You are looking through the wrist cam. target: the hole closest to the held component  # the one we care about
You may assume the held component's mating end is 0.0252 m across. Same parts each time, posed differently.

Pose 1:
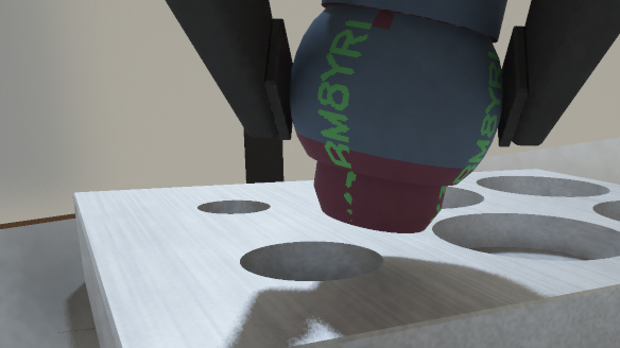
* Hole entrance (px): (312, 259)
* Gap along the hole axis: 8.9 mm

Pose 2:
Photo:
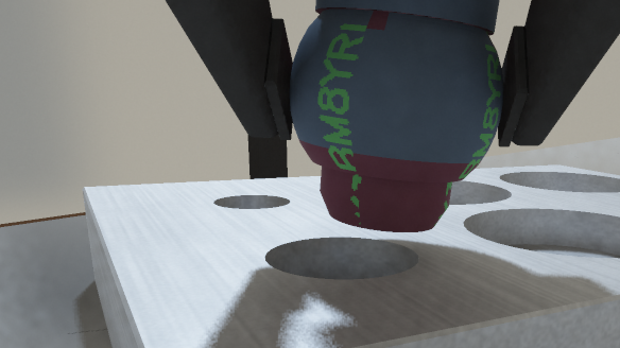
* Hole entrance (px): (342, 255)
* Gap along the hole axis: 5.7 mm

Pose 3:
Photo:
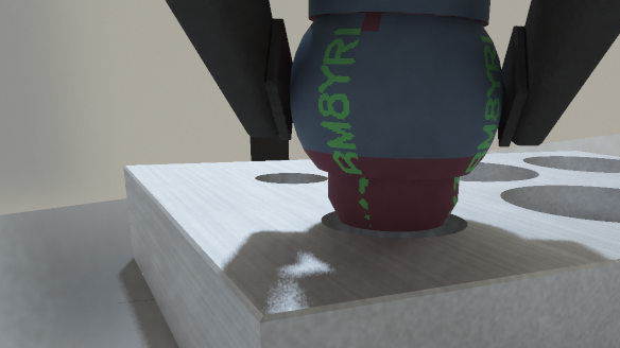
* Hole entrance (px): (394, 220)
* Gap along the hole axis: 0.2 mm

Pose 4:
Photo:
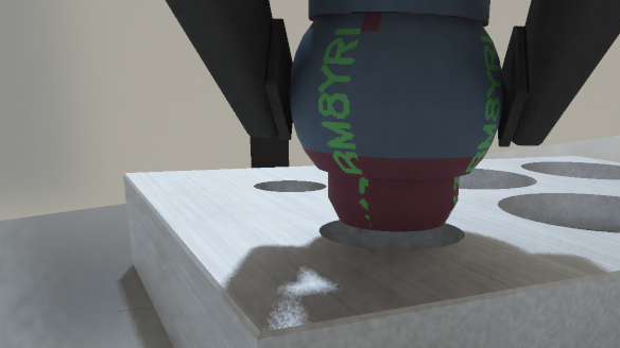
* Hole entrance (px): (391, 231)
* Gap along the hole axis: 2.3 mm

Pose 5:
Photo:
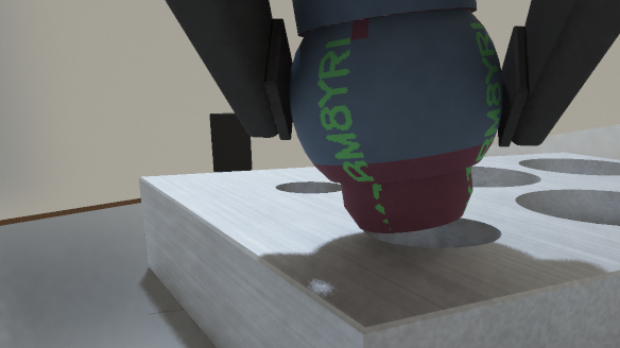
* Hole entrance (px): (431, 229)
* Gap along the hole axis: 3.6 mm

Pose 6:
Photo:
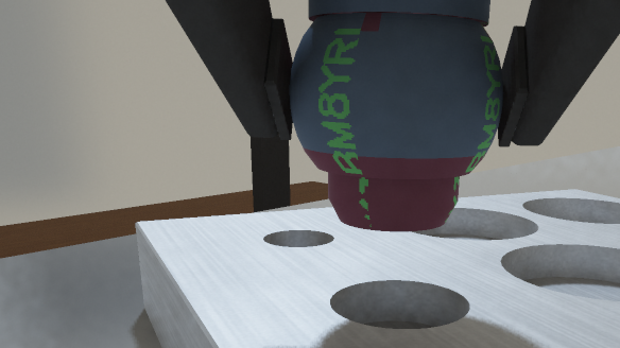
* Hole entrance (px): (399, 301)
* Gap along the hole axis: 17.2 mm

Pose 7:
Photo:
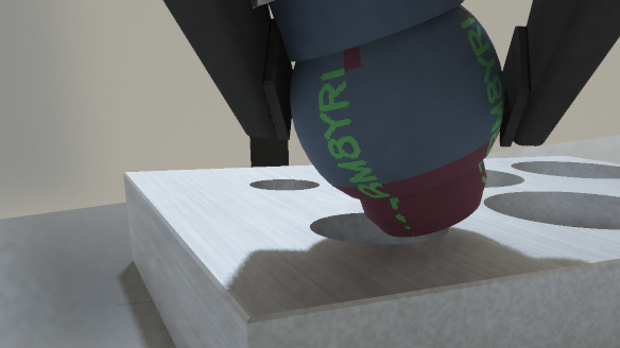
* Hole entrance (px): (379, 226)
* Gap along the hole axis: 4.0 mm

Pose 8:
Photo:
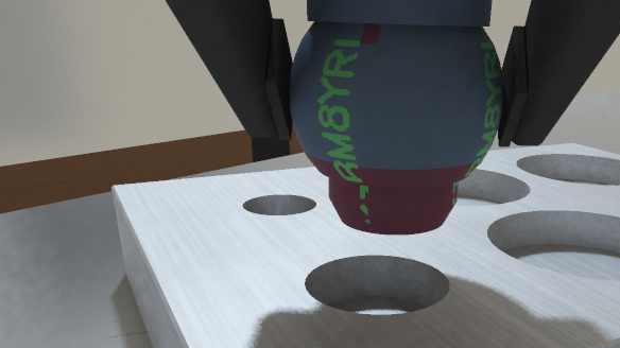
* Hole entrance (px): (377, 281)
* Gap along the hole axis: 11.4 mm
